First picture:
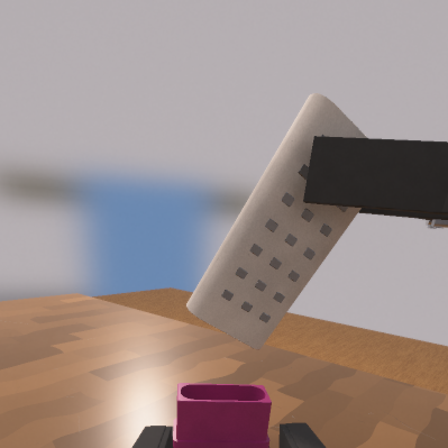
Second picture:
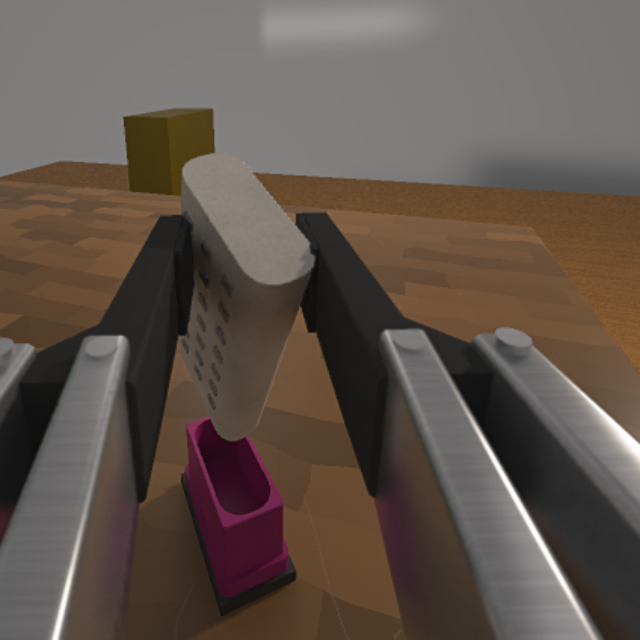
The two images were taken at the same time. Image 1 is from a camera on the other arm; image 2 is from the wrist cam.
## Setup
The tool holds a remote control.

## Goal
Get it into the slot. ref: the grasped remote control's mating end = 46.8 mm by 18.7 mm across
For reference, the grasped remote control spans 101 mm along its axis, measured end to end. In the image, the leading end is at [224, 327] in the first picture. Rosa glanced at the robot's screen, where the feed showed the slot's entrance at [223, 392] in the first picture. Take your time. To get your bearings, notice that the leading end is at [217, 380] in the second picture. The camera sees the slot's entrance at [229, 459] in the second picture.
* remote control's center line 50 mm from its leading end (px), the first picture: [280, 241]
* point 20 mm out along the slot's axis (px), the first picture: [225, 360]
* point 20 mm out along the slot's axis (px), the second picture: [228, 421]
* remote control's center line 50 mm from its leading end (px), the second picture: [227, 316]
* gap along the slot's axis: 39 mm
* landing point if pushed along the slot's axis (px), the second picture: [221, 457]
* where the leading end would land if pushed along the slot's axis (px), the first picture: [219, 394]
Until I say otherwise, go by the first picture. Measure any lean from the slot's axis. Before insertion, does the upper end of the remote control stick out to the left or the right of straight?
right
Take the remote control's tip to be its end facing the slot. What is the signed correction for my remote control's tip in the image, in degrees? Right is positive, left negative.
28.7°
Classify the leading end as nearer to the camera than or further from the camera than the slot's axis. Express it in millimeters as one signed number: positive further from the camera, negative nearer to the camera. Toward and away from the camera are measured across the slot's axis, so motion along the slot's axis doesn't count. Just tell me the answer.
-3
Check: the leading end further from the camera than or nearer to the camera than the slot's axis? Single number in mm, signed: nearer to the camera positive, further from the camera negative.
+3
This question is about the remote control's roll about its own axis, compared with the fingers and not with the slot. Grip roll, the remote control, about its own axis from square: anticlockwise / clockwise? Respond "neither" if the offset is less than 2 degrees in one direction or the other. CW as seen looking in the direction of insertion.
anticlockwise
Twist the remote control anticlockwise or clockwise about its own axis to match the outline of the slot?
clockwise
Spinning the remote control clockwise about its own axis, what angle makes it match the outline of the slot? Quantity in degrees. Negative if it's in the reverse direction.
+8.0
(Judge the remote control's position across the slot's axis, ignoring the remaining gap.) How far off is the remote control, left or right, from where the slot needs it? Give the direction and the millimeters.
2 mm left
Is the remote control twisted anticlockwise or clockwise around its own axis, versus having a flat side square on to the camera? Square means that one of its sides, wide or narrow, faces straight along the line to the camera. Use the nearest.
anticlockwise
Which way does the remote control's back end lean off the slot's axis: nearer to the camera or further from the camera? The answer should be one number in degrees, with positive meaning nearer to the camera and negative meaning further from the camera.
+0.2
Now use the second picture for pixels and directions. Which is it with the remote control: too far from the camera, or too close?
Too far from the camera, 1 mm.
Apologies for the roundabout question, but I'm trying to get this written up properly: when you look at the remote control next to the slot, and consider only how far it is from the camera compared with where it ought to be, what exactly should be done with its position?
Move it closer to the camera
